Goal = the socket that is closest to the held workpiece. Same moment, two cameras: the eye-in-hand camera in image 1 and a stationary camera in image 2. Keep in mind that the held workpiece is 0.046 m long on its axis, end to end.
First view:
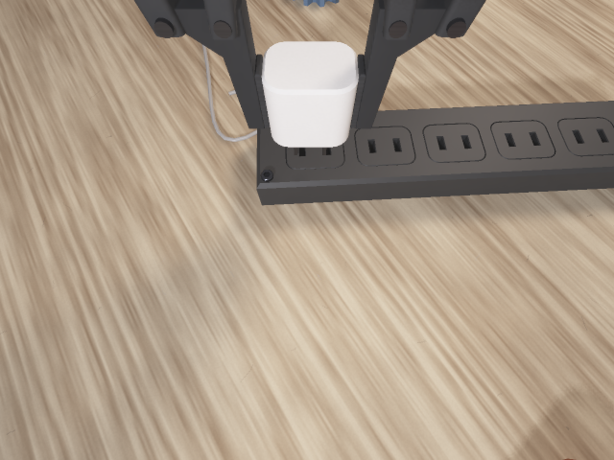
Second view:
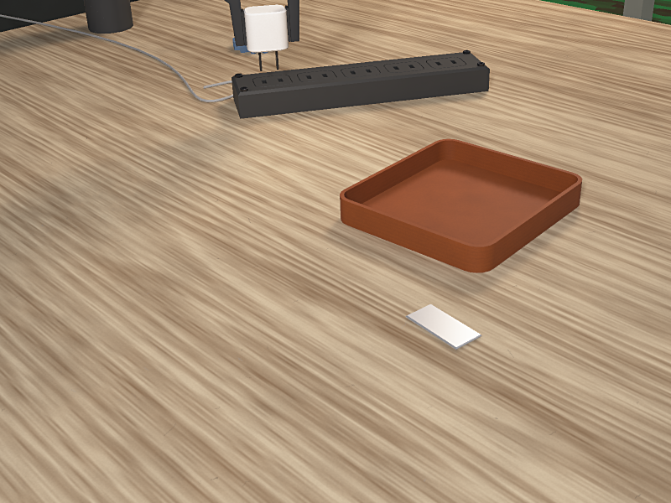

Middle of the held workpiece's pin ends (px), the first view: x=310, y=150
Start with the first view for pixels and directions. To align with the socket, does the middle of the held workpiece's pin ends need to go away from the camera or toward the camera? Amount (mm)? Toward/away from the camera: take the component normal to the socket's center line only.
Away, 10 mm
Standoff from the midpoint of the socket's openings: 12 mm
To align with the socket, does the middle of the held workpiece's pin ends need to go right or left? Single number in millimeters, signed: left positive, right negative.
-2
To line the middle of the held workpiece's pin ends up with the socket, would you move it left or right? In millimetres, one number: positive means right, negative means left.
2
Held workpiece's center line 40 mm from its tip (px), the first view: x=310, y=78
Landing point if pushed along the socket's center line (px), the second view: x=270, y=85
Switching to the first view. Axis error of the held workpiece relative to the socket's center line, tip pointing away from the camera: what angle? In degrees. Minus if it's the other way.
0
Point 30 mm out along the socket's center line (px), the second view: x=269, y=42
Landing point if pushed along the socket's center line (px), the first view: x=310, y=165
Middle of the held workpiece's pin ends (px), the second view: x=269, y=69
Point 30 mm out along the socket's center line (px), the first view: x=315, y=105
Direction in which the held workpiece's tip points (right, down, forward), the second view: [0.03, 0.87, 0.50]
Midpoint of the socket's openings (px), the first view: x=314, y=148
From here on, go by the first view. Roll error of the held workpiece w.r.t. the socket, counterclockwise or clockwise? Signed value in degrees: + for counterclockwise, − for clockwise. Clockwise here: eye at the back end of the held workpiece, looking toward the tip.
-3
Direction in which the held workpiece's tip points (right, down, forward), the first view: [0.00, 0.38, 0.93]
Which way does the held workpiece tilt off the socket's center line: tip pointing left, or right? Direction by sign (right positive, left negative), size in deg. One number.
0
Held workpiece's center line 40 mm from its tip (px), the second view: x=265, y=16
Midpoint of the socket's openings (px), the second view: x=272, y=80
